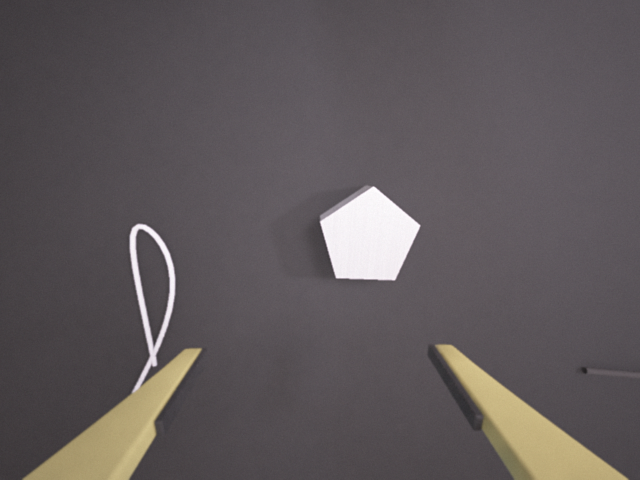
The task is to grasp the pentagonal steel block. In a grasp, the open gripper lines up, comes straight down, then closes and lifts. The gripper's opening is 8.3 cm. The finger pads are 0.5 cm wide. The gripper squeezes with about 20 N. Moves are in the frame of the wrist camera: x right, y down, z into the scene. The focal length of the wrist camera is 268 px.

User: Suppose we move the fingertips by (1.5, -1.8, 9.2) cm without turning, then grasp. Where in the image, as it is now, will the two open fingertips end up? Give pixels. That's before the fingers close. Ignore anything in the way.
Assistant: (283, 274) and (397, 272)

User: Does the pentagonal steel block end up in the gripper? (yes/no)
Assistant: no
